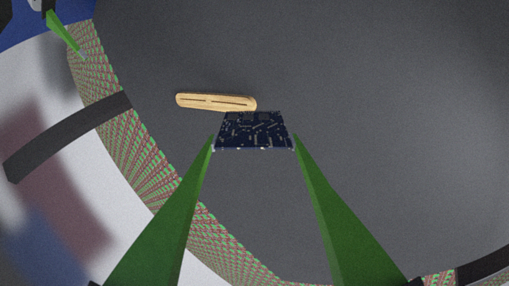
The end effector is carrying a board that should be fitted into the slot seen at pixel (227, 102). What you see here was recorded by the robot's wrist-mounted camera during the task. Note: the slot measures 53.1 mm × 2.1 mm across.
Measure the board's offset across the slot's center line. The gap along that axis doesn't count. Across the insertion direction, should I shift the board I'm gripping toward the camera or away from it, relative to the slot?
I should shift it away from the camera.
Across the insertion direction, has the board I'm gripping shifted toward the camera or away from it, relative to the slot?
It has shifted toward the camera.
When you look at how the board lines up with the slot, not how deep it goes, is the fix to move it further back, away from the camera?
Yes
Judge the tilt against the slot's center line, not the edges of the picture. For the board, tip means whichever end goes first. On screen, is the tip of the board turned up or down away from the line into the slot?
up
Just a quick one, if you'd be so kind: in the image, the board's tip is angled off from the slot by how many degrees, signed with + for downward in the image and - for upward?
-14°
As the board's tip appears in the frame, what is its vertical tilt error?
Tip tilted up
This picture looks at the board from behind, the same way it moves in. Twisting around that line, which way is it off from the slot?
Clockwise.
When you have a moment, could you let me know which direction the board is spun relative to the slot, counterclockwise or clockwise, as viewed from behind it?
Clockwise
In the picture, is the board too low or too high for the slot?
It's too low in the picture.
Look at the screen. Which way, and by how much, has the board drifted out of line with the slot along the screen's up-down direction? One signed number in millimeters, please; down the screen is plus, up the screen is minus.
+22.5 mm
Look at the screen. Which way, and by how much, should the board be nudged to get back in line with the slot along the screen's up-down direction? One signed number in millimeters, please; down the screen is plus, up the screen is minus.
-22.5 mm
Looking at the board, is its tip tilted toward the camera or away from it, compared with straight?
away
